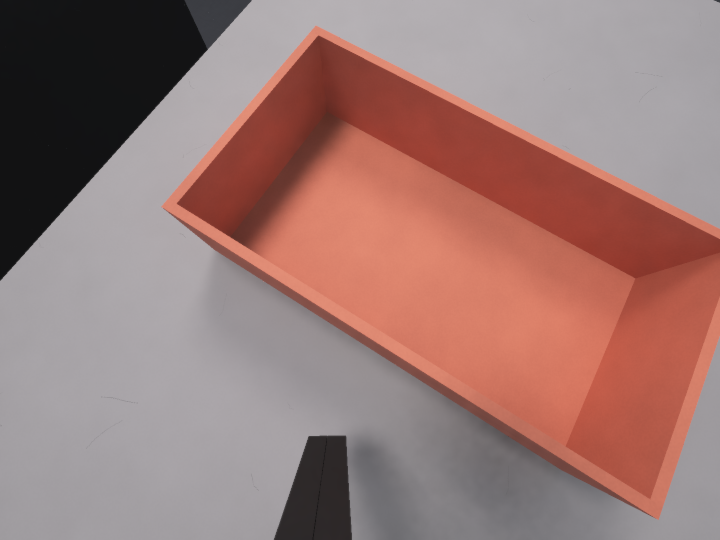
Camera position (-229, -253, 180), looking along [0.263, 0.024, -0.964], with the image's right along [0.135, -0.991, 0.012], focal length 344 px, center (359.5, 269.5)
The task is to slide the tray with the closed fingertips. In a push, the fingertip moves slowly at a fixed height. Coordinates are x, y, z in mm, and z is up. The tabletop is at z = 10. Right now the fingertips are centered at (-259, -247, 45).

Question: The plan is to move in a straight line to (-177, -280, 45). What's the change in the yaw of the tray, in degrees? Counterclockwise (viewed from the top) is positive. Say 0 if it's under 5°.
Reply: 0

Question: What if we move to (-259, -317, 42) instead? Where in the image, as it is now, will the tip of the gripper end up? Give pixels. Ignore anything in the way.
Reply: (520, 474)

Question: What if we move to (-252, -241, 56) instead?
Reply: (311, 430)
